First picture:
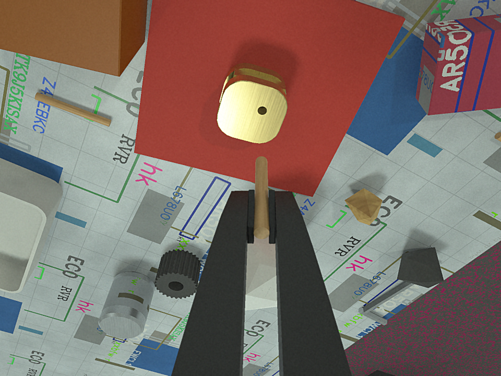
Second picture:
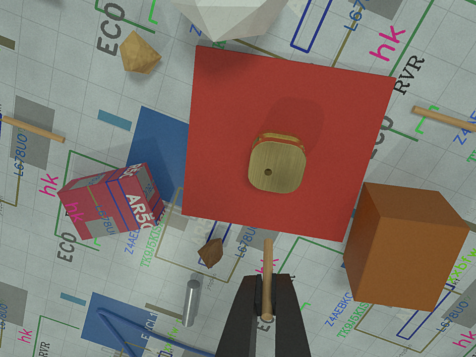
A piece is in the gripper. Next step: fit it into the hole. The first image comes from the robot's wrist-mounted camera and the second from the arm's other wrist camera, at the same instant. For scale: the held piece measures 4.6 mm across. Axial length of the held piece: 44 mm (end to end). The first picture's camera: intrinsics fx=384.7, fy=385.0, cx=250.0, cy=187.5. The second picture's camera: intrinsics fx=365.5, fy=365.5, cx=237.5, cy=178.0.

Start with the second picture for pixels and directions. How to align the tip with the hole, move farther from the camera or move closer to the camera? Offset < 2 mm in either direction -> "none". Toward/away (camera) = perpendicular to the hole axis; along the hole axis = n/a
closer
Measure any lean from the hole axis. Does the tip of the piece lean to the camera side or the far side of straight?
It leans to the camera side, by 7°.
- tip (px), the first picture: (261, 161)
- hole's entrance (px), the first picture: (262, 110)
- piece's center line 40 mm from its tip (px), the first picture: (261, 224)
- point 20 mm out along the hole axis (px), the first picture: (262, 130)
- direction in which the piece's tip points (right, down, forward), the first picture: [0.02, -0.53, 0.84]
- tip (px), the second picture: (268, 241)
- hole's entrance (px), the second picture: (268, 172)
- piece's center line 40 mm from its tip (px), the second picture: (267, 308)
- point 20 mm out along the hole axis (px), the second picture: (267, 186)
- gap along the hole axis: 61.0 mm
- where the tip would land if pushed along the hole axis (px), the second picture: (270, 186)
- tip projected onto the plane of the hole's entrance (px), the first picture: (262, 92)
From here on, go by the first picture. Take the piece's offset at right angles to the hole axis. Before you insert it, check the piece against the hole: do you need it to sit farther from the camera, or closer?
Farther
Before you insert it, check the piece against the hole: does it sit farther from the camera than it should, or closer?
Closer
